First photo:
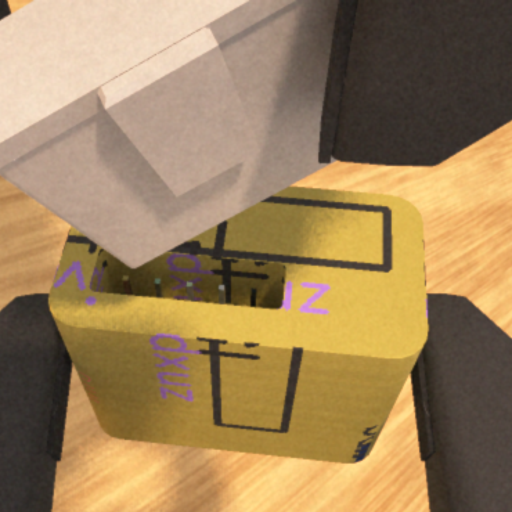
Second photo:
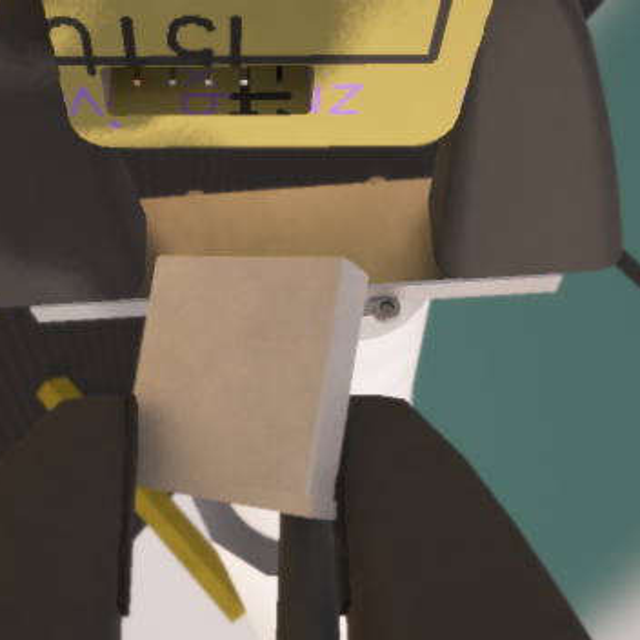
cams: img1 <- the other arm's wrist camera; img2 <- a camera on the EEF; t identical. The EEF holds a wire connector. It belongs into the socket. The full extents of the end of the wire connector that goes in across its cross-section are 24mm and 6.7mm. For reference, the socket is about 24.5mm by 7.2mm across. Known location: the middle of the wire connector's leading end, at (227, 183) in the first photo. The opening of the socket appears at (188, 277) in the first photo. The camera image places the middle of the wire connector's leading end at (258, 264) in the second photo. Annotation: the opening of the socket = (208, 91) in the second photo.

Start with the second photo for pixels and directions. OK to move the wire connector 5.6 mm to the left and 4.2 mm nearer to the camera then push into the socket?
No. Tilt the wire connector's tail end 10 deg to the right and 23 deg nearer to the camera, pivoting on its leading end. Roll it 30 deg clockwise, as seen from its tail end. Then make that move, and push it straight in.
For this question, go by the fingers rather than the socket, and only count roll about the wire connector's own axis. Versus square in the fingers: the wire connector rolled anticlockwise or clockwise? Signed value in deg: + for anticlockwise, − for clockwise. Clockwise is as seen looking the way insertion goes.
32
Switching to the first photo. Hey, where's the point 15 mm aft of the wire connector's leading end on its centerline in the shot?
(182, 105)
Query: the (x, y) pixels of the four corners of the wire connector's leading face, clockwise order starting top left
(105, 213), (324, 93), (357, 151), (131, 271)
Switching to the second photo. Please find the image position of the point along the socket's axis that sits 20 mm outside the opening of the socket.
(206, 227)
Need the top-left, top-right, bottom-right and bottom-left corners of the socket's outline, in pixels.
(99, 66), (315, 65), (310, 114), (107, 116)
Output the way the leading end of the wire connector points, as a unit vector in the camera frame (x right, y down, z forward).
[0.16, -0.99, 0.04]
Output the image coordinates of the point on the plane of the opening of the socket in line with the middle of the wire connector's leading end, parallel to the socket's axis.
(255, 119)
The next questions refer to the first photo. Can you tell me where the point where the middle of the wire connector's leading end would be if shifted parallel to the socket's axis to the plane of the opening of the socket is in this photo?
(228, 309)
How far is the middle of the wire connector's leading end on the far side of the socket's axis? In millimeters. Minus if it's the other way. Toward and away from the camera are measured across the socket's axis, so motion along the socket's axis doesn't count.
-5.2
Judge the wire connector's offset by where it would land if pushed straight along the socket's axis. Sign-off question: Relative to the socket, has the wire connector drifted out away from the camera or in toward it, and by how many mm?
In toward the camera, 5.2 mm
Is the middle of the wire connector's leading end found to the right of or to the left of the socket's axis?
Right
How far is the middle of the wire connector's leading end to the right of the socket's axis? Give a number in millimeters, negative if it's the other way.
4.8
